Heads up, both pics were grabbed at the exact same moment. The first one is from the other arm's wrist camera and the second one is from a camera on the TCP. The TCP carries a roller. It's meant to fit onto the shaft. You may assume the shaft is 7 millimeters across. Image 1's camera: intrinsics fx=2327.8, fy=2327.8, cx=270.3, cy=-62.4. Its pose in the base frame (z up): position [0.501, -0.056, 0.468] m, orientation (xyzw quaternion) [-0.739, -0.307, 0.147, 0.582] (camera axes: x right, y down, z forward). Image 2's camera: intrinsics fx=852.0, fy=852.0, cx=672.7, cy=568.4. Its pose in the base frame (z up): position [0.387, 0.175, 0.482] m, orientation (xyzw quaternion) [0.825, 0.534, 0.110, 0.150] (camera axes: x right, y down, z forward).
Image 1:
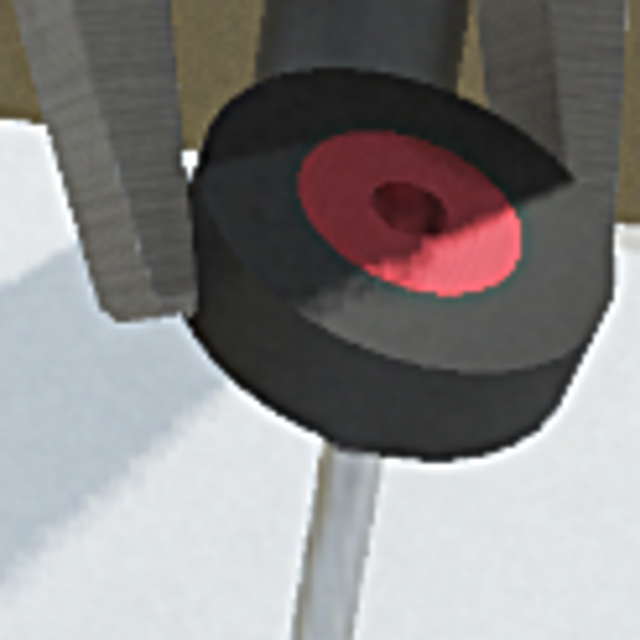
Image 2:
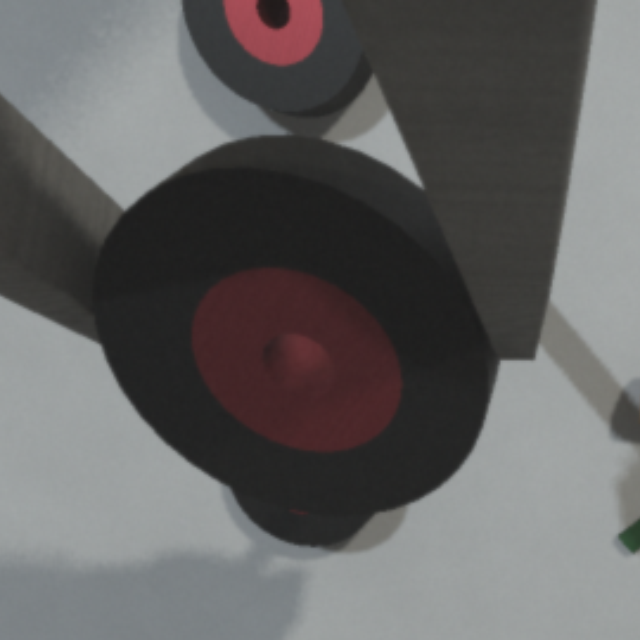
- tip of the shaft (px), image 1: (354, 439)
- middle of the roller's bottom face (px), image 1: (370, 303)
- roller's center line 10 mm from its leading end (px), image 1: (399, 234)
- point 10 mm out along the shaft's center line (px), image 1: (369, 354)
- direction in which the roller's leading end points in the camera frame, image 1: [-0.28, 0.79, 0.54]
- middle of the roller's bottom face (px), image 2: (331, 318)
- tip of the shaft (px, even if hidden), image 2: (369, 318)
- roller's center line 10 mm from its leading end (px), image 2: (307, 353)
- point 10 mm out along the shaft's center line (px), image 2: (346, 325)
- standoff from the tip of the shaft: 15 mm
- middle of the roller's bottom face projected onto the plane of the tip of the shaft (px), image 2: (367, 308)
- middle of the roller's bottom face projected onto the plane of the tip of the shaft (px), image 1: (348, 433)
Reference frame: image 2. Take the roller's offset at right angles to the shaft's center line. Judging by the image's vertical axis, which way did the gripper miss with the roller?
Up
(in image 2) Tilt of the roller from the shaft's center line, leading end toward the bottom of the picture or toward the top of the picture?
up
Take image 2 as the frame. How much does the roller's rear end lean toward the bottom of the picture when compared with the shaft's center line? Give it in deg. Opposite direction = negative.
19
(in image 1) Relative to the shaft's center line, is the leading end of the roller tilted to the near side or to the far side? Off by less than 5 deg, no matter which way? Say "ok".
far side
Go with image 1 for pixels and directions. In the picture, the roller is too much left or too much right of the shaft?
Too much left
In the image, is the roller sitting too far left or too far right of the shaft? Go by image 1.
Left
